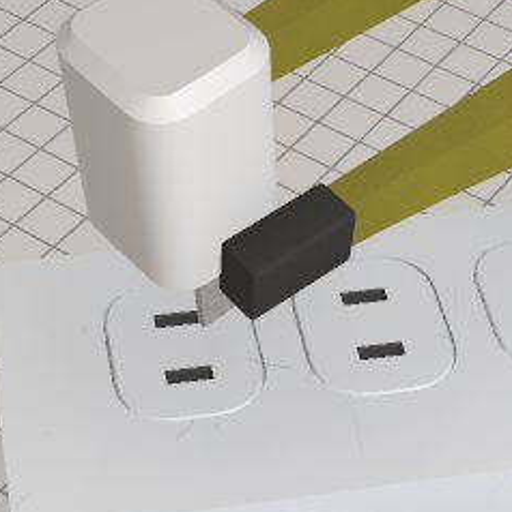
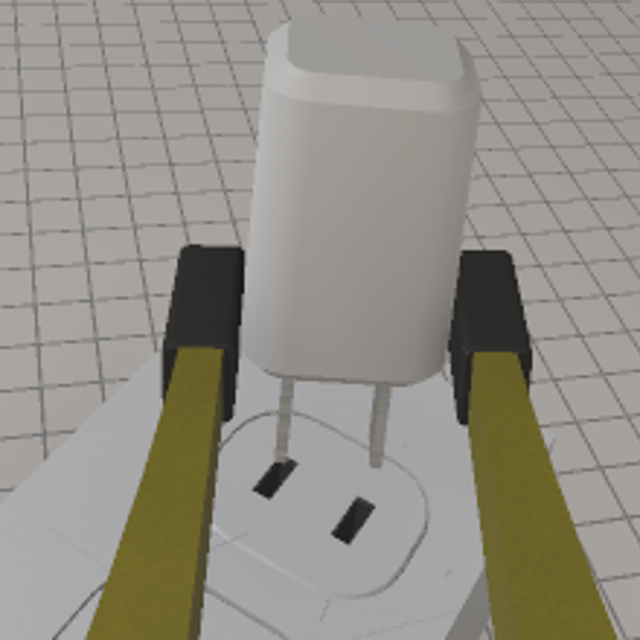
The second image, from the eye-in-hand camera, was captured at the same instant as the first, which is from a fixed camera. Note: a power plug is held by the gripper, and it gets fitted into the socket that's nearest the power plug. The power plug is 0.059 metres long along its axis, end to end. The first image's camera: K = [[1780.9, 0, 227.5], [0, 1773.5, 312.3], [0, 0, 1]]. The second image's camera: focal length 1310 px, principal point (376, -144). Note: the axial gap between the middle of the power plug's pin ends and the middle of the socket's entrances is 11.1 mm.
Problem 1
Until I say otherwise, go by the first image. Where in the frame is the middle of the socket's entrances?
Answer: (183, 346)

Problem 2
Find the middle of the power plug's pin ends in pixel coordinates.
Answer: (192, 293)

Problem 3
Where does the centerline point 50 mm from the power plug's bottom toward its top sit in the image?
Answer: (165, 77)

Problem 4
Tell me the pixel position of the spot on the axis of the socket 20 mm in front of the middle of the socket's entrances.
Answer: (182, 262)

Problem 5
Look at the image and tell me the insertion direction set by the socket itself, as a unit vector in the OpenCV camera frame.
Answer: [-0.01, 0.68, 0.73]

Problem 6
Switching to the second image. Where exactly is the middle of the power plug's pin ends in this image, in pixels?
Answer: (327, 451)

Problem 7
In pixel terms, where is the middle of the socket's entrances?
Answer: (314, 497)

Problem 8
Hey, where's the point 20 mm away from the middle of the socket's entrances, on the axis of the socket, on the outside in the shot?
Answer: (333, 387)

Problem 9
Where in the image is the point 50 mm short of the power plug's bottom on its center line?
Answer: (366, 113)

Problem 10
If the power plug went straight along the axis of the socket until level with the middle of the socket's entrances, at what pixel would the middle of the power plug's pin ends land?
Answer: (317, 512)

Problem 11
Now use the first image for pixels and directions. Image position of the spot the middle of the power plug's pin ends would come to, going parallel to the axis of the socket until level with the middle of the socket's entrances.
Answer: (192, 338)

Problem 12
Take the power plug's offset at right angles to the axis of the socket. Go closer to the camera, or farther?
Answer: Closer.

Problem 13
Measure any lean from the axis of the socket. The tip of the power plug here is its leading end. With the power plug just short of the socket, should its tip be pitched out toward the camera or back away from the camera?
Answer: Out toward the camera

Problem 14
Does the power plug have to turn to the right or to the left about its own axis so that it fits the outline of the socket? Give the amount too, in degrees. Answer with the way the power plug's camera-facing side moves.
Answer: left, 29°

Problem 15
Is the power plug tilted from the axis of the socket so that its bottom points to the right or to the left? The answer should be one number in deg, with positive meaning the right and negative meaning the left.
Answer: +4

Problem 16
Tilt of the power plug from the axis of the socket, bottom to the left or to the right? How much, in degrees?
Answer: right, 4°
